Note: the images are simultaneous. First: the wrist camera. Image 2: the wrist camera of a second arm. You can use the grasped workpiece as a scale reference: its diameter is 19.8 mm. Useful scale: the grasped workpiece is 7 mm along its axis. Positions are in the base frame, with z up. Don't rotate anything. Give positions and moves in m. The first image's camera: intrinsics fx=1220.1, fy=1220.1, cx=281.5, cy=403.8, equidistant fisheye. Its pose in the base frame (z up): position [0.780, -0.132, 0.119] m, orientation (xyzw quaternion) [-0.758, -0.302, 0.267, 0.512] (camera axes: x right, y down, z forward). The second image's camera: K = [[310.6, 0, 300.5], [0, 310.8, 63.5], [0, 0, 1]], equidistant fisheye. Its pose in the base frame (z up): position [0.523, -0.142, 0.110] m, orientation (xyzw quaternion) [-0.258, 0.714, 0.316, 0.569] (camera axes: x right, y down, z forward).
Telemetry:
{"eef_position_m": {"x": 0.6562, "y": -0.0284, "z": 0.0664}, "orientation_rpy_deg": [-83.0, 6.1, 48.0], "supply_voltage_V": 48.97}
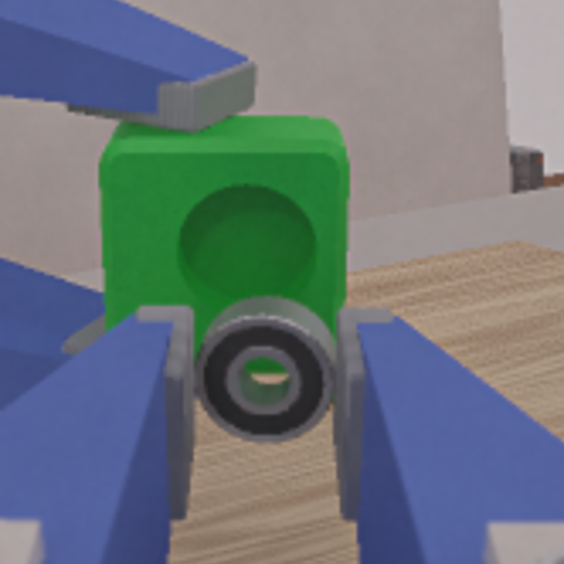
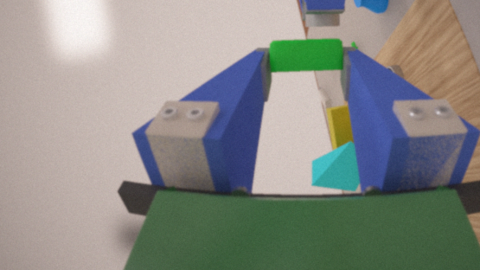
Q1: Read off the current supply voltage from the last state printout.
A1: 48.97 V
